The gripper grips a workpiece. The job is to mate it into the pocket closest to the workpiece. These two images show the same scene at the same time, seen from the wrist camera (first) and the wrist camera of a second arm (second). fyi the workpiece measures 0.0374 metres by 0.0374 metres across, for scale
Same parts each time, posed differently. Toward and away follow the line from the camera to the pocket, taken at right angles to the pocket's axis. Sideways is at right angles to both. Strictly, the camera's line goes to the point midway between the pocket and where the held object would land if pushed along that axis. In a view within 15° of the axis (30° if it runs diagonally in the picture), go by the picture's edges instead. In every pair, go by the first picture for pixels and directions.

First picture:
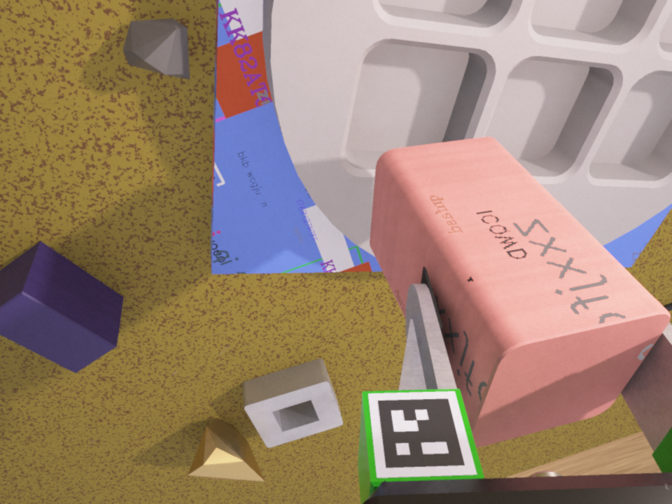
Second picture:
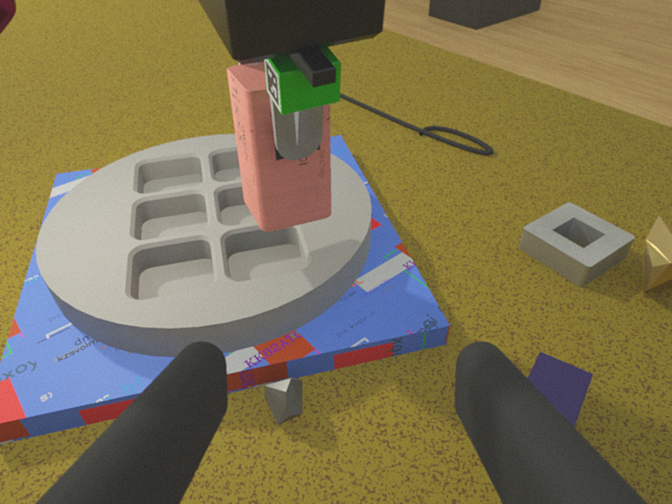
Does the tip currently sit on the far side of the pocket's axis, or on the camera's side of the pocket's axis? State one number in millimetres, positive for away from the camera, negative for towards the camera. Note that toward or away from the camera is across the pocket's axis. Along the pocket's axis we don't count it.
10.0

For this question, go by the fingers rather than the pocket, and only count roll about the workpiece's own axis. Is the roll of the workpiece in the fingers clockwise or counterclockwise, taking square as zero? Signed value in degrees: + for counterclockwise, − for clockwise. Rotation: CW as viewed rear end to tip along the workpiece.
-1
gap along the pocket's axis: 24.7 mm

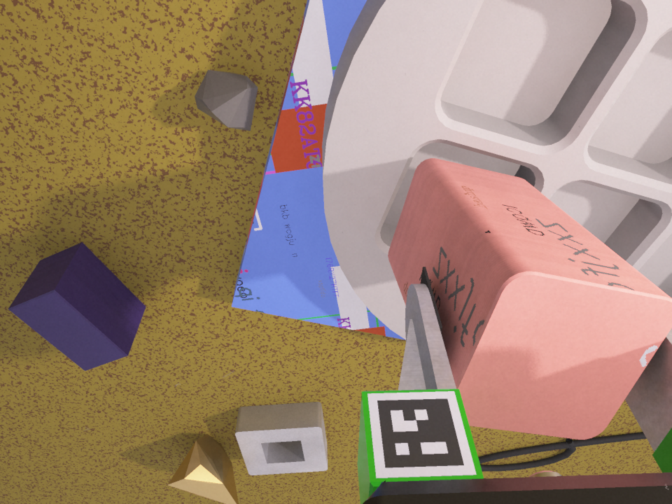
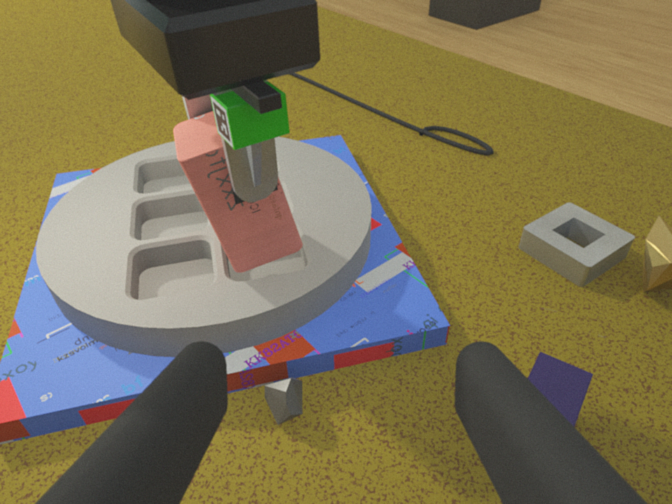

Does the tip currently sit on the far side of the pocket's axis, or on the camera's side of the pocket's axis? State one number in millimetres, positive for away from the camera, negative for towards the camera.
-1.0

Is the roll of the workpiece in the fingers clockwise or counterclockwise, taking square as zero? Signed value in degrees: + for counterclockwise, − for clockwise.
-14
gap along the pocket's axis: 6.6 mm

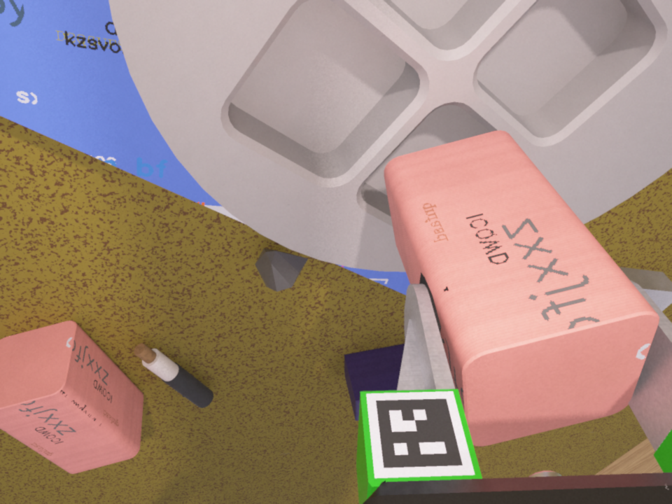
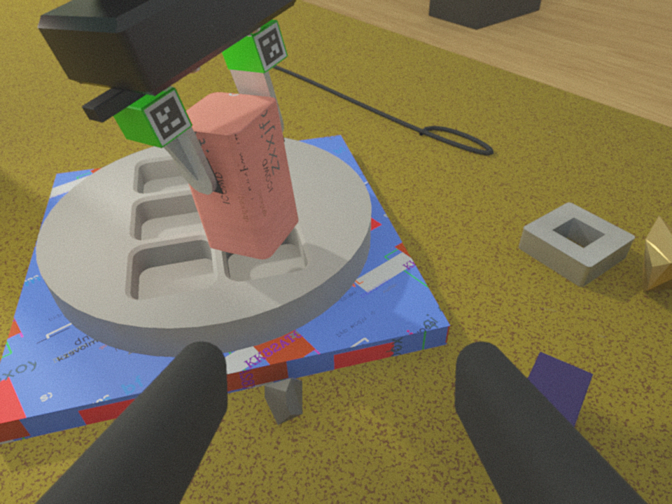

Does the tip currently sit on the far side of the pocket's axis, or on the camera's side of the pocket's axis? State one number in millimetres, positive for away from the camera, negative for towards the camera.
-3.9

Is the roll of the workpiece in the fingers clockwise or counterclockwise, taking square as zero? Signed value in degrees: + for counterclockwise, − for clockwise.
12
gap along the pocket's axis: 10.9 mm
